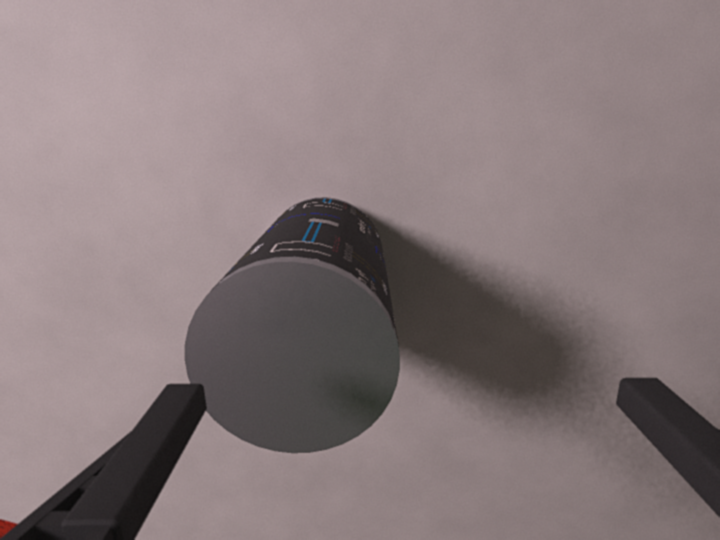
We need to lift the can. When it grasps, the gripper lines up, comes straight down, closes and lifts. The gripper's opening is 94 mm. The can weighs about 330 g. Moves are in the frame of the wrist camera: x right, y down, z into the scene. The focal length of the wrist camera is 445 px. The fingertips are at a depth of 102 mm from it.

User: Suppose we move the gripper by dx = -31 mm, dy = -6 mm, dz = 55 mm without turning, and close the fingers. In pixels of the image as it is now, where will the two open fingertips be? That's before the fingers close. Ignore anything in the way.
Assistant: (172, 336) and (438, 333)

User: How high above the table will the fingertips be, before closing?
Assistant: 101 mm

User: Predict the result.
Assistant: It's held firmly, and lifts cleanly.

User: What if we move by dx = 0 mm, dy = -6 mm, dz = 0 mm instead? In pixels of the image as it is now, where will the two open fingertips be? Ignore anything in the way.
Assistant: (206, 370) and (616, 365)

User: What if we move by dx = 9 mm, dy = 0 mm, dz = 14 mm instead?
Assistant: (257, 381) and (619, 376)
